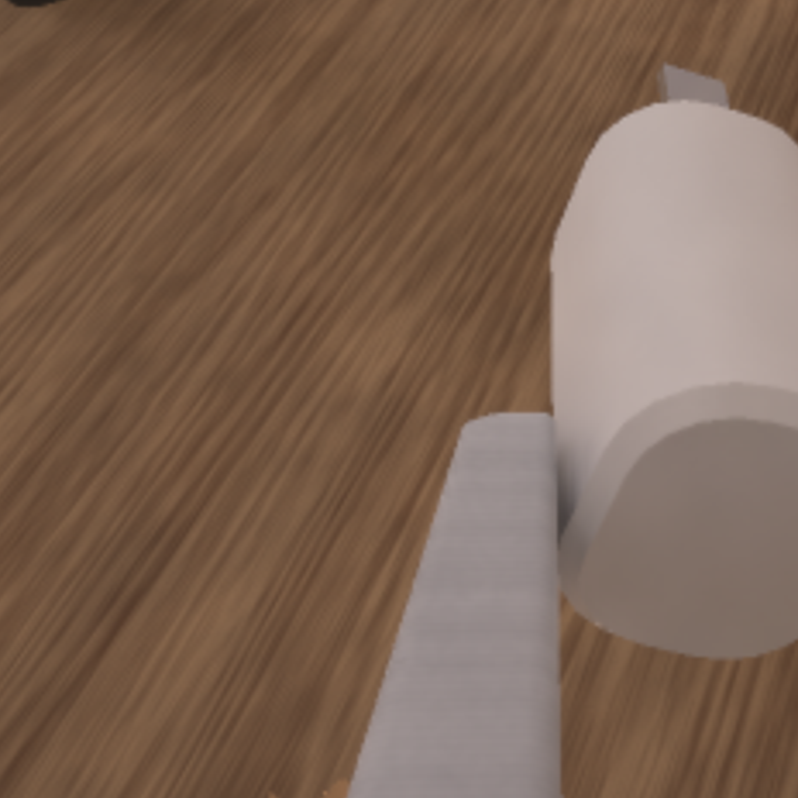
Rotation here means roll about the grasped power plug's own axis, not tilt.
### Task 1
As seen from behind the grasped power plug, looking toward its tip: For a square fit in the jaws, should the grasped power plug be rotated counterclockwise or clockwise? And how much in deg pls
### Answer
Counterclockwise, 20°
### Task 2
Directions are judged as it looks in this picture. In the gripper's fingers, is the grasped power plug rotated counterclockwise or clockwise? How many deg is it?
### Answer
Clockwise, 20°
